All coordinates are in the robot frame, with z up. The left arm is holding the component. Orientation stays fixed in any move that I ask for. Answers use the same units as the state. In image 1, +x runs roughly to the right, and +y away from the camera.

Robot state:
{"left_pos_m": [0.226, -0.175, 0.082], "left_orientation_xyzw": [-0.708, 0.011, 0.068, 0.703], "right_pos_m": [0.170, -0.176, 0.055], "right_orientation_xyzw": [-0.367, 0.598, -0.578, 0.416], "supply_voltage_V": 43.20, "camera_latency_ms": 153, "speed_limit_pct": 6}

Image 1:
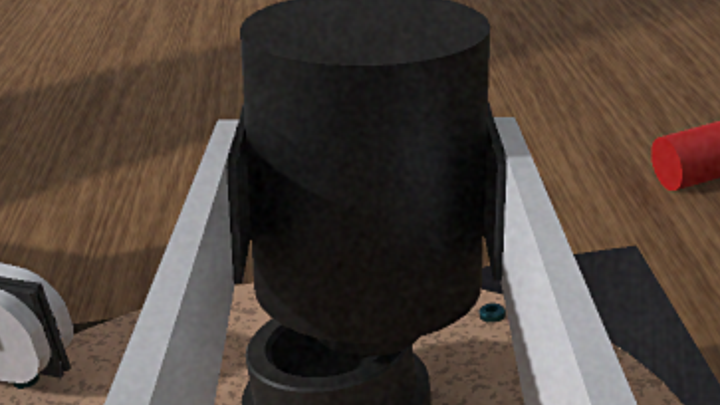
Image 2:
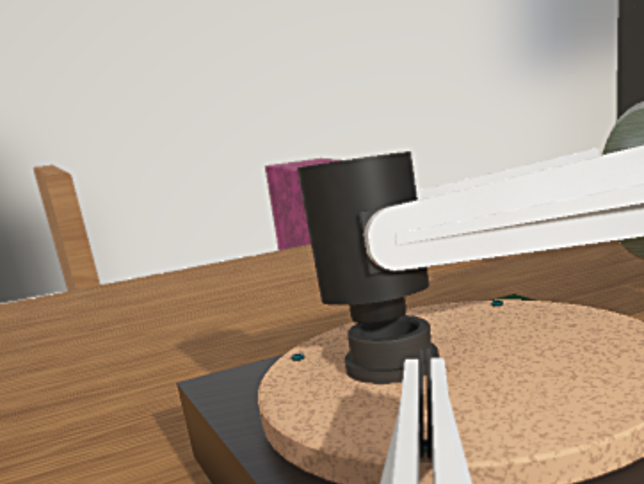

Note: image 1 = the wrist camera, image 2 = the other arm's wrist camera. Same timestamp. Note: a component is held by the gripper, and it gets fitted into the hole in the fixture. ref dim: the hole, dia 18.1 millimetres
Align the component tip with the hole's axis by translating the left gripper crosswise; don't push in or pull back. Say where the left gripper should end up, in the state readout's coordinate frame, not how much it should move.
[0.219, -0.175, 0.082]
